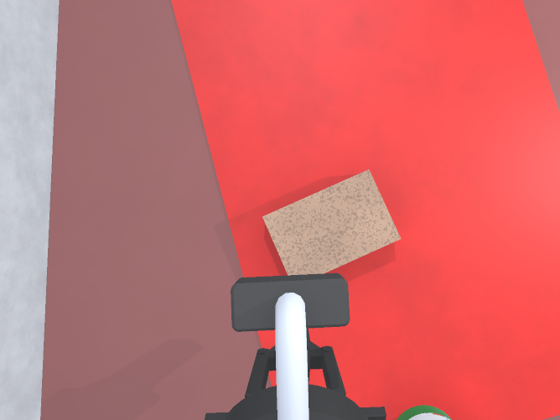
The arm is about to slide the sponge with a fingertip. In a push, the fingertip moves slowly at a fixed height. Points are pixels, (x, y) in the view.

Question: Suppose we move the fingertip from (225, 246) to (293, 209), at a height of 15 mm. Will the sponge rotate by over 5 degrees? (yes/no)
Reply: yes
